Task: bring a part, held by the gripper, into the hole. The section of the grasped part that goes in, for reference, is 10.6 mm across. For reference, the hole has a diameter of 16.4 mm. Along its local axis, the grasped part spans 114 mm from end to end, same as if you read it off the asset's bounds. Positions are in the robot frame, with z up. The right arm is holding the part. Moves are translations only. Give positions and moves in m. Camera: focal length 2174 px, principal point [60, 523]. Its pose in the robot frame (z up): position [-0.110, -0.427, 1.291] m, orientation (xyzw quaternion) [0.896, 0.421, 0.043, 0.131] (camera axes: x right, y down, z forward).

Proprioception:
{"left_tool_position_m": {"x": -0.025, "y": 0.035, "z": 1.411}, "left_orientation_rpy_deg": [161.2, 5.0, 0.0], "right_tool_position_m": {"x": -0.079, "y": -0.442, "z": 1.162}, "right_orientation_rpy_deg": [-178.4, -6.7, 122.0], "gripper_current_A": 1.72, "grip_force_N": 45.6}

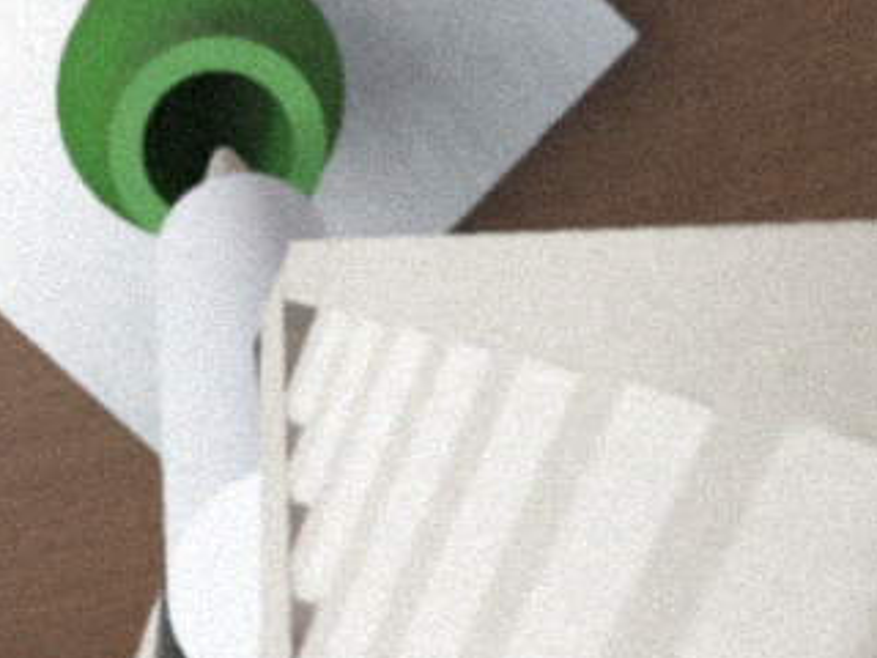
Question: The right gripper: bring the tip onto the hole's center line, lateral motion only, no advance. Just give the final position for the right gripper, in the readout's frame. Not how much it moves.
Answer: {"x": -0.079, "y": -0.442, "z": 1.162}
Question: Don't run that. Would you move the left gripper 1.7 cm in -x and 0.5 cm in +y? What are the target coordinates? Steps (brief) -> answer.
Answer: Now at {"x": -0.025, "y": 0.035, "z": 1.411}
Move by {"x": -0.017, "y": 0.005, "z": 0.000}
x: -0.025 - 0.017 = -0.042
y: 0.035 + 0.005 = 0.040
z: 1.411 + 0.000 = 1.411
=> {"x": -0.042, "y": 0.040, "z": 1.411}
